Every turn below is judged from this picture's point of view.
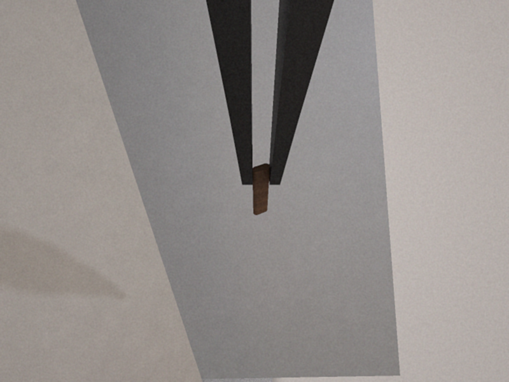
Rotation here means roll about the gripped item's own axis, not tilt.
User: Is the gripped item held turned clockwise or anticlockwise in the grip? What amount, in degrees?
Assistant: Anticlockwise, 25°

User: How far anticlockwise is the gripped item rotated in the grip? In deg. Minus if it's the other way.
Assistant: 25

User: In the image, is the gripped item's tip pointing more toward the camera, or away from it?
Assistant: Away
